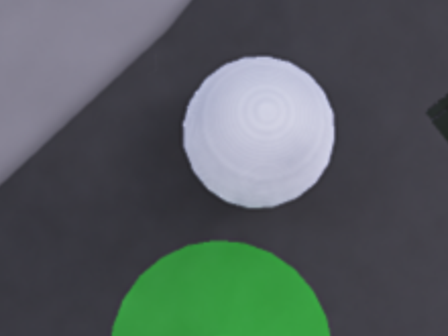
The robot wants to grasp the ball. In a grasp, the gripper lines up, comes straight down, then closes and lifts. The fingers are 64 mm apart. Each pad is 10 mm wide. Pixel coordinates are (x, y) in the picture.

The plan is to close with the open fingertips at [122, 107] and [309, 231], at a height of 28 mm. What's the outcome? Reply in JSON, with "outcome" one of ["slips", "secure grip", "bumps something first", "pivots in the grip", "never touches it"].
{"outcome": "slips"}
